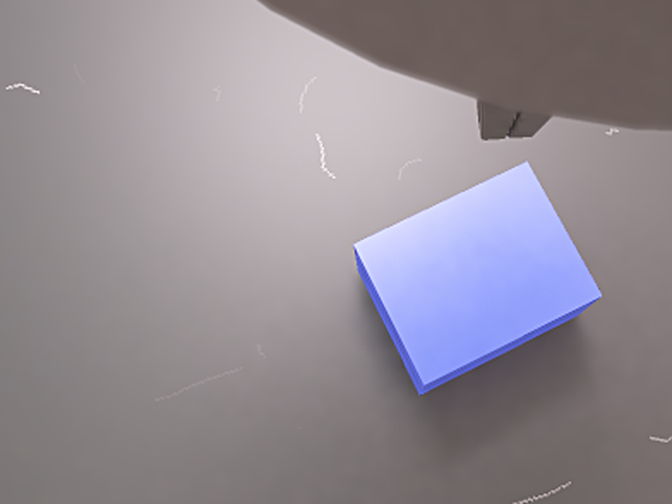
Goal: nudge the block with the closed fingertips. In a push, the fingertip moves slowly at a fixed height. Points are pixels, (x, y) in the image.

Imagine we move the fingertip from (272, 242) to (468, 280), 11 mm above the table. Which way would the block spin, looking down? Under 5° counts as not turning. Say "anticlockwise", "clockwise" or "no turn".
no turn
